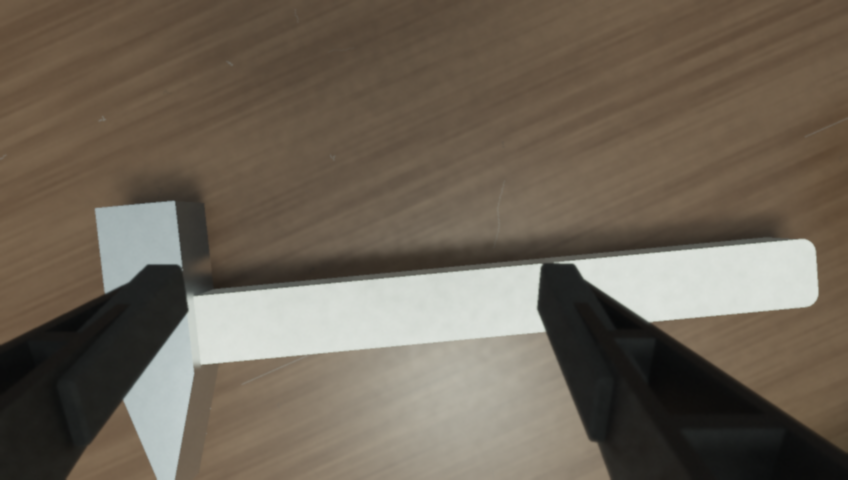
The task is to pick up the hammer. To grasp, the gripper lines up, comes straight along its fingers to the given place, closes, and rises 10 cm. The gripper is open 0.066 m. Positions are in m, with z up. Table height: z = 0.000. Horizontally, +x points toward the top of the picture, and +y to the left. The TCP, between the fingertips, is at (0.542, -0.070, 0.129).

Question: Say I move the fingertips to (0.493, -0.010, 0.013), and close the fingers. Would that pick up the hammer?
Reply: No.

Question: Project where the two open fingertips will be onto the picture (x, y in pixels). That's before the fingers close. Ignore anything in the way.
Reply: (154, 375) and (322, 374)
